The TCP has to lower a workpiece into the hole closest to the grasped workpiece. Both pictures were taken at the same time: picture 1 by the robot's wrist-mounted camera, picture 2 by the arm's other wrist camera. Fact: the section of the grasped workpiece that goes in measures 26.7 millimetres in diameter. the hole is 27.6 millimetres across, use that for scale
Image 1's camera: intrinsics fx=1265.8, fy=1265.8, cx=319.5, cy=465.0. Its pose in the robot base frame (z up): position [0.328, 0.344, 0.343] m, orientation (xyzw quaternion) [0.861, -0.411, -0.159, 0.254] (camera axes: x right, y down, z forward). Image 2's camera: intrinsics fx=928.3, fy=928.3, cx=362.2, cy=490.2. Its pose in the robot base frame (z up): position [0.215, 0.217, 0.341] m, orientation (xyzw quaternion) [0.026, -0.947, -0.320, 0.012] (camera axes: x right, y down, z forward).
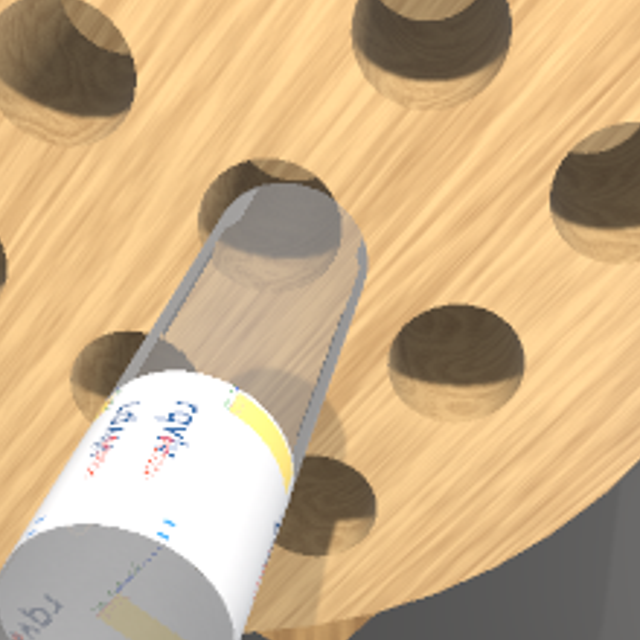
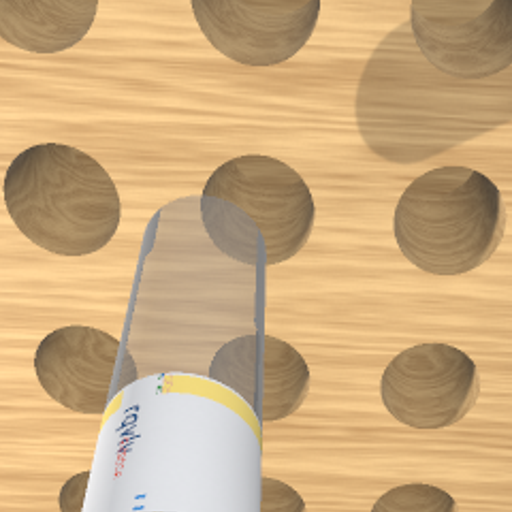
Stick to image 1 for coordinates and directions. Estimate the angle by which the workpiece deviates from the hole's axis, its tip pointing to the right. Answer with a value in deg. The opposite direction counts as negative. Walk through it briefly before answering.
Tip at (291, 255)
50 mm back along its center line: (218, 407)
If it were straight, that would be at (260, 413)
The difference has a component of 42.4 px to the left
At about 7.3 px/mm, that's 42.4 / 7.3 = 5.8 mm
Its rear end leans asin(5.8 / 50) = 7° that way, so its tip points to the right
=> +7
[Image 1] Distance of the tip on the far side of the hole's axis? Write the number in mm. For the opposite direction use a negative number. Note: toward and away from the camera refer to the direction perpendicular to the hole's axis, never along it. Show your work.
Image 1: tip at (291, 255), hole at (269, 227)
Image 2: tip at (205, 250), hole at (257, 212)
Let g be the gap along the axis, d the offset away from image 1's camera, and s the offset to the right in image 1
s ≈ 4.8 mm
In image 1 it looks 3.7 mm out along the axis: 0.42 g + 0.91 d - 0.02 s = 3.7
In image 2 it looks 10.8 mm out along the axis: 0.37 g - 0.58 d - 0.73 s = 10.8
Solving: g = 26.2 mm, d = -7.9 mm
=> -7.9
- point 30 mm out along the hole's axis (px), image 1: (252, 300)
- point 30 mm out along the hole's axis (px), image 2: (246, 263)
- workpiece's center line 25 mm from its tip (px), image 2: (197, 312)
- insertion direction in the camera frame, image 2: [-0.01, -0.61, 0.79]
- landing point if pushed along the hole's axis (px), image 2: (219, 206)
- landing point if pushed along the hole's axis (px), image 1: (303, 194)
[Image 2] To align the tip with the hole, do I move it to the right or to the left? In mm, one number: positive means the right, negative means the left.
+9.2
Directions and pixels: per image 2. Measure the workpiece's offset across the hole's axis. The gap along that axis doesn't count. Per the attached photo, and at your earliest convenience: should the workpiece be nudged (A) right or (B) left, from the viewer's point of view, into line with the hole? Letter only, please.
A
